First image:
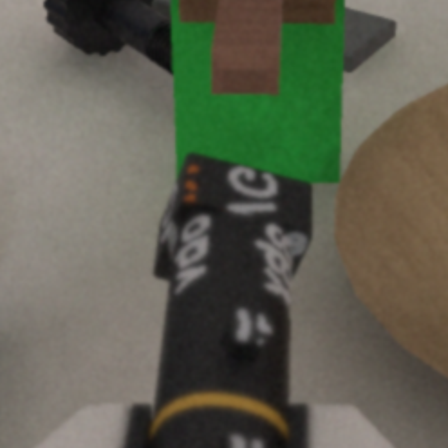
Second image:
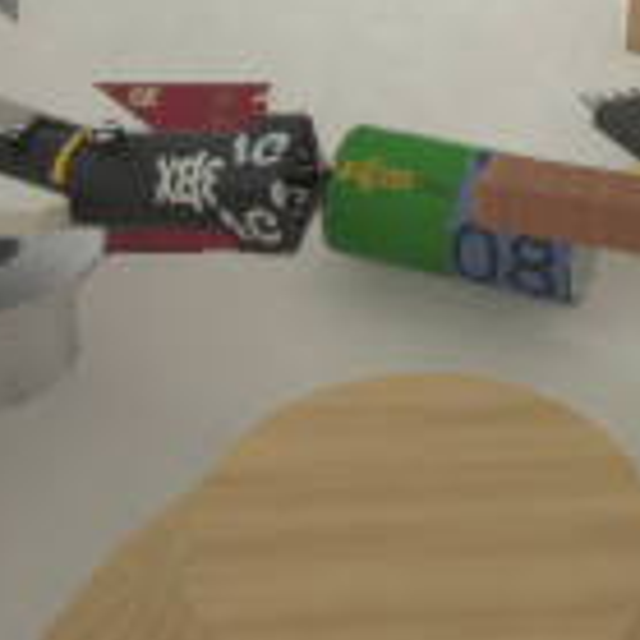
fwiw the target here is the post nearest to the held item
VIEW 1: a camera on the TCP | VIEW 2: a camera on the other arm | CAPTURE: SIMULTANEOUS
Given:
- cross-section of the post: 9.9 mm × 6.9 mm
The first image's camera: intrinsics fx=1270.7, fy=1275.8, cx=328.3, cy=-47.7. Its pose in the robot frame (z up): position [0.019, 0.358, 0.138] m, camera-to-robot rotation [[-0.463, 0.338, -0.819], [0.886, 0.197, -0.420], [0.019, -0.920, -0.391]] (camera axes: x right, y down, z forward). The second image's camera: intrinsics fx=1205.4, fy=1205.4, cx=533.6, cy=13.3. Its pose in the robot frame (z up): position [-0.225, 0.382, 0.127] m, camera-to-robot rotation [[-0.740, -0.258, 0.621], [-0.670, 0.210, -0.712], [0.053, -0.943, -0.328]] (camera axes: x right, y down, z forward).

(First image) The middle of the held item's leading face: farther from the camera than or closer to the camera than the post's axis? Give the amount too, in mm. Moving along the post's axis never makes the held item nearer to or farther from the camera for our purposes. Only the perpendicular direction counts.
Farther, 3.8 mm
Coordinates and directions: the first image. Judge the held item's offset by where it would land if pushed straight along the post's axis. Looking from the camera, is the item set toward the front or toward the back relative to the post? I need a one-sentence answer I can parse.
It is set toward the back.
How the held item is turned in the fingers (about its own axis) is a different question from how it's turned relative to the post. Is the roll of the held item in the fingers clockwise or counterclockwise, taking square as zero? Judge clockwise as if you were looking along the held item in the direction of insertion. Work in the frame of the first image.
Clockwise
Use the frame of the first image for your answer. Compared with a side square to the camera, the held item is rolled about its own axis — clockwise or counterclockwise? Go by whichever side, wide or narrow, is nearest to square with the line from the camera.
Clockwise
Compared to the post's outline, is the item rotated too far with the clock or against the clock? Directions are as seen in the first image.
with
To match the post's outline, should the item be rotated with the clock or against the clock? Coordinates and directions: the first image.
against
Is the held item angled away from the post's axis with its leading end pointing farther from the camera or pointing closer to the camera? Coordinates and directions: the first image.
Closer
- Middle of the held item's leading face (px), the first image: [235, 204]
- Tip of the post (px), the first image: [244, 79]
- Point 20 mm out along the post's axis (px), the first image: [237, 153]
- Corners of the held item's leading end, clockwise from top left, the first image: [187, 149], [314, 182], [280, 256], [158, 226]
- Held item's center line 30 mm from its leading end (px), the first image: [221, 399]
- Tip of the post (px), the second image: [476, 187]
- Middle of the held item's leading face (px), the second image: [302, 182]
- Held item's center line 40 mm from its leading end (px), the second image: [62, 179]
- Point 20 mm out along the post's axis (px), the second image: [341, 165]
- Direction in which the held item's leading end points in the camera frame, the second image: [0.97, -0.02, -0.25]
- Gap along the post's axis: 26.0 mm
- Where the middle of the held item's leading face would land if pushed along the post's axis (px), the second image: [475, 211]
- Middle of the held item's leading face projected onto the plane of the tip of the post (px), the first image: [244, 102]
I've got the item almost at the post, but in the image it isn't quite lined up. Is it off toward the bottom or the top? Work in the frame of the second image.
bottom
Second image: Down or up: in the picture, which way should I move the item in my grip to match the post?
up
